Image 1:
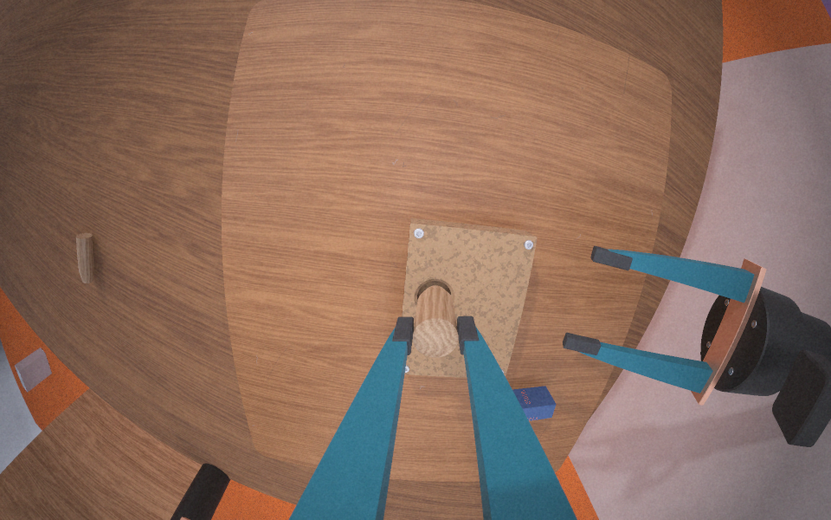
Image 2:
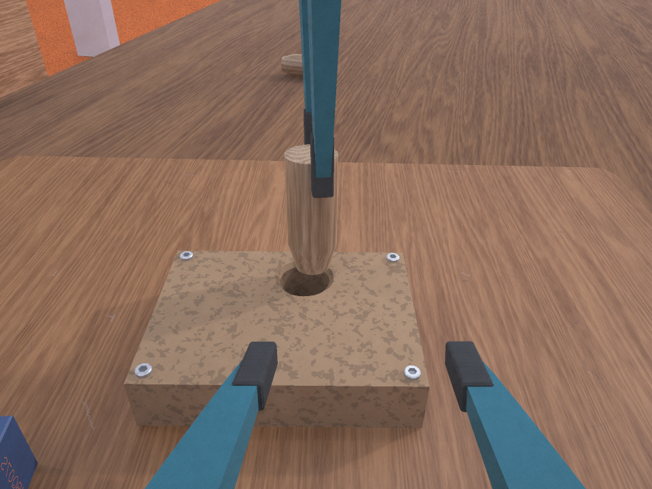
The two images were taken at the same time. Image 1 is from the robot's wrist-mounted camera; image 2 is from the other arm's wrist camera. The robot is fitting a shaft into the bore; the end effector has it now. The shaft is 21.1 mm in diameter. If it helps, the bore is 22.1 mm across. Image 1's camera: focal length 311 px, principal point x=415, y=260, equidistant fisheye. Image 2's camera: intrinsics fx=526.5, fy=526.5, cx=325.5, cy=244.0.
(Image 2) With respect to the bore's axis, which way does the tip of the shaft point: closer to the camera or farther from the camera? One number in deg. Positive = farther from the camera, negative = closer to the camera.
-4

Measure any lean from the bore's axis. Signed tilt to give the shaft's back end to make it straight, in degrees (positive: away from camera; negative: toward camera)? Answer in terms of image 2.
-4°
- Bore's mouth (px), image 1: x=434, y=298
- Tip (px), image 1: x=435, y=296
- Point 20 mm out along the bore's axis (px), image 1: x=436, y=311
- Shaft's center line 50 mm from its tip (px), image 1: x=435, y=336
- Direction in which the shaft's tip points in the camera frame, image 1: [0.06, -0.26, 0.96]
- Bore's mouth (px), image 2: x=304, y=277
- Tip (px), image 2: x=312, y=265
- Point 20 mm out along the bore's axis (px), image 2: x=303, y=240
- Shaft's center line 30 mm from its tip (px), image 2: x=311, y=204
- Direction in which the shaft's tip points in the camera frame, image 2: [0.00, 0.86, 0.51]
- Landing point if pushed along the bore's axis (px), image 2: x=312, y=276
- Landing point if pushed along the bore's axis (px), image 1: x=434, y=292
